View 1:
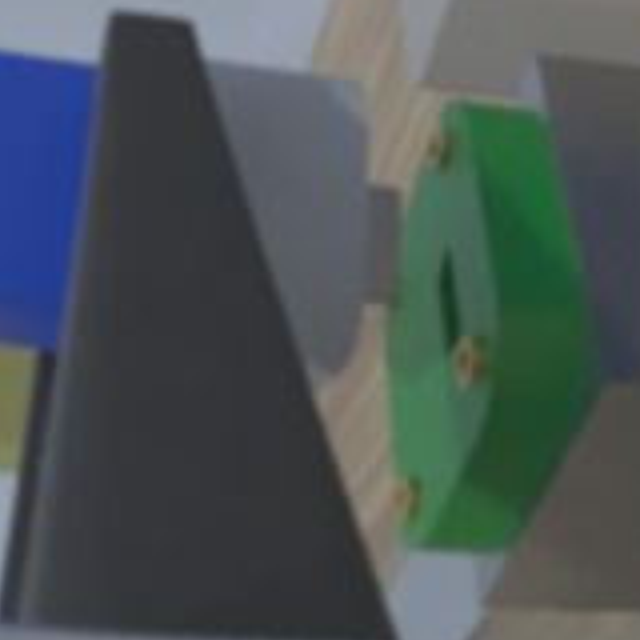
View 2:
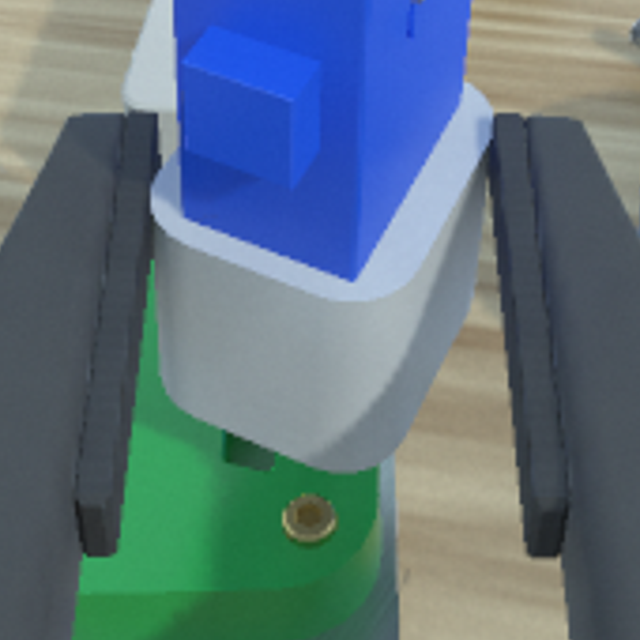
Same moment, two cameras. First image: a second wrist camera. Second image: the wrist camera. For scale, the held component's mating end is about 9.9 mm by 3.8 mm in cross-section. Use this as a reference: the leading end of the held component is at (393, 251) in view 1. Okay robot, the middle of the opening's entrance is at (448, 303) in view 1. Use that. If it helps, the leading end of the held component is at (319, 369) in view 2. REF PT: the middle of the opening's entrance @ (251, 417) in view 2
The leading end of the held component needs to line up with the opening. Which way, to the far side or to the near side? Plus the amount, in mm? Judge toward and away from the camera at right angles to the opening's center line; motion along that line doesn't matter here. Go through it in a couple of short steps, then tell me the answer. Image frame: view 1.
View 1: tip at (393, 251), opening at (448, 303)
View 2: tip at (319, 369), opening at (251, 417)
Let g be the gap along the axis, d the offset away from view 1's camera, and s the offset downward in view 1
s ≈ -3.9 mm
In view 1 it looks 4.9 mm out along the axis: 0.96 g + 0.26 d = 4.9
In view 2 it looks 6.0 mm across the axis (right is positive): -0.63 d - 0.78 s = 6.0
Solving: g = 6.4 mm, d = -4.7 mm
So: 4.7 mm to the far side
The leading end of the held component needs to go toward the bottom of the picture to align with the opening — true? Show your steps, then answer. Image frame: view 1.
Tip at (393, 251), opening at (448, 303)
Gap along the axis ≈ 6.4 mm
Pushed straight in, it lands at (468, 258)
Its miss has a component of 46.4 px toward the top of the picture
Scale that way ≈ 11.99 px/mm
Offset = 46.4 / 11.99 = 3.9 mm
So: yes
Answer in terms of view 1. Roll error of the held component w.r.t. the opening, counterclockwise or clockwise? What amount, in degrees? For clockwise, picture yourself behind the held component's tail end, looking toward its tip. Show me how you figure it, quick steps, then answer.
Across its tip, its midline runs from (392, 305) to (394, 198)
Matched to the opening, that would run from (400, 293) to (386, 210)
So it's rolled about 25° clockwise
So: 25 degrees clockwise
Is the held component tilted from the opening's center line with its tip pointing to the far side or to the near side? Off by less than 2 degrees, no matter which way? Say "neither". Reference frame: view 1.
far side
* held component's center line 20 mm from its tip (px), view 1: (151, 221)
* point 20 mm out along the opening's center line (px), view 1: (215, 280)
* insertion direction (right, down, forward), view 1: [0.99, 0.12, 0.03]
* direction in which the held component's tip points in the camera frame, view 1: [0.98, 0.15, 0.12]
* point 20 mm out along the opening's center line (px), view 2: (231, 250)
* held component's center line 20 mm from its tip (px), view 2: (325, 200)
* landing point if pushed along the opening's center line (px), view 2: (323, 419)
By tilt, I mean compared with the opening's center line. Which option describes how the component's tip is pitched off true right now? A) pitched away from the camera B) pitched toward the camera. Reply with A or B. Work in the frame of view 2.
A
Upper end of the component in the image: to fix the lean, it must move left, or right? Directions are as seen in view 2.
left
